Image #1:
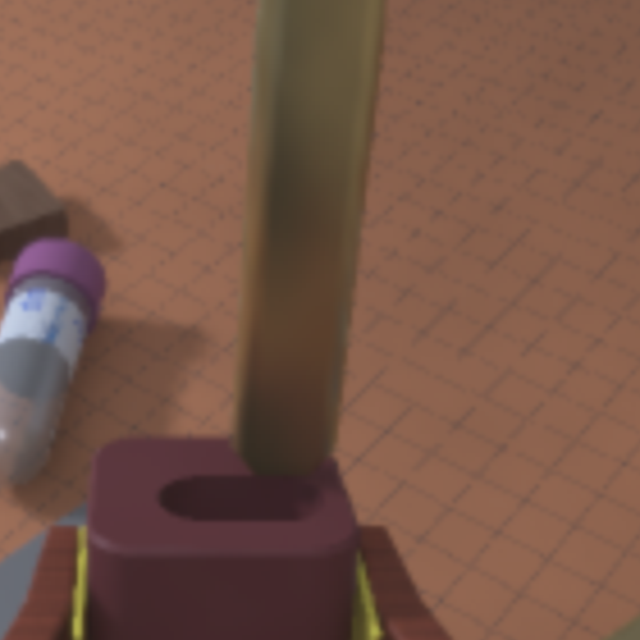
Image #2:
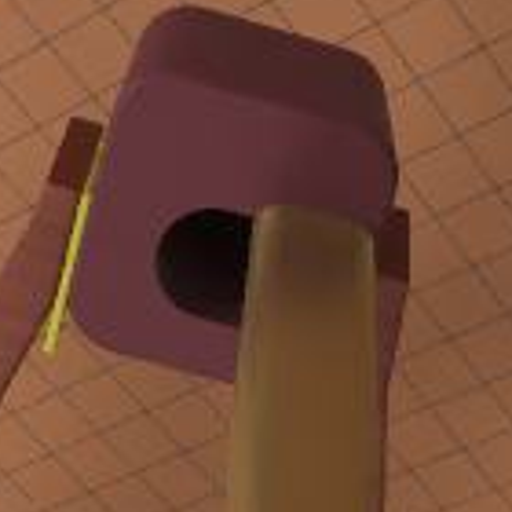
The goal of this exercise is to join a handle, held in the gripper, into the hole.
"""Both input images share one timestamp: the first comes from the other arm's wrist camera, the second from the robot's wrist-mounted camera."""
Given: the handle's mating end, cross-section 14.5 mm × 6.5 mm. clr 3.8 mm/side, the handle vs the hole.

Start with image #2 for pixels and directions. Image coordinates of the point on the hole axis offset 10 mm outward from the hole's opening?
(243, 301)

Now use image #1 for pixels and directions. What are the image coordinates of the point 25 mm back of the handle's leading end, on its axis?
(296, 300)

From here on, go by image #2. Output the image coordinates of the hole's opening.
(245, 273)

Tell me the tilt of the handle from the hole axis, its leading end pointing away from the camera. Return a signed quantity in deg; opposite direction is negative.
-7

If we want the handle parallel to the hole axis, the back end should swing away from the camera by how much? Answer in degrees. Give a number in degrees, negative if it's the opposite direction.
-7

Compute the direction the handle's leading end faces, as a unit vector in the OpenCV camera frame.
[0.02, -0.51, 0.86]

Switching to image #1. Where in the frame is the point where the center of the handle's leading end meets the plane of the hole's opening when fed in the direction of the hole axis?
(280, 471)

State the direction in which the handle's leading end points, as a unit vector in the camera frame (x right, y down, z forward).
[0.00, 0.83, 0.56]

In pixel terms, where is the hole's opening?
(241, 497)

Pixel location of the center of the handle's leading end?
(281, 469)

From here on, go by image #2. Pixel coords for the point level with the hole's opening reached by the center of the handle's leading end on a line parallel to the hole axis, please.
(313, 223)

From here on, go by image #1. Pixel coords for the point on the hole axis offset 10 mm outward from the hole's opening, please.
(244, 427)

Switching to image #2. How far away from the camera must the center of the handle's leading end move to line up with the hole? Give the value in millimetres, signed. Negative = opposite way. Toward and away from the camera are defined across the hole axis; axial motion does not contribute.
7

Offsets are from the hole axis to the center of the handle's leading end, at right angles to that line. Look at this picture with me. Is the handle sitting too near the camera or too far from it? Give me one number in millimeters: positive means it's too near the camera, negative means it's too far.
+7 mm

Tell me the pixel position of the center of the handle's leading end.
(313, 224)

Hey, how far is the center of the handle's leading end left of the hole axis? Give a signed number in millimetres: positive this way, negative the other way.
-8

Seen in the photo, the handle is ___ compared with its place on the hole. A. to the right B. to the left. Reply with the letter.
A

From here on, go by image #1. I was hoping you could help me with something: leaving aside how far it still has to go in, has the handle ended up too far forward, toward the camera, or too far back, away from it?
back

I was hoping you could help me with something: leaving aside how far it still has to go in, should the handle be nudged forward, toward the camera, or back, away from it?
forward

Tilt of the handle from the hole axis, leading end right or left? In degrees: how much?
1 degree left

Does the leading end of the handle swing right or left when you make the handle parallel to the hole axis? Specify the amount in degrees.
1 degree right

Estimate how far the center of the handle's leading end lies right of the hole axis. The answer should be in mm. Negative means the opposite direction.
5

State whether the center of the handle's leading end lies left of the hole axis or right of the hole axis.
Right
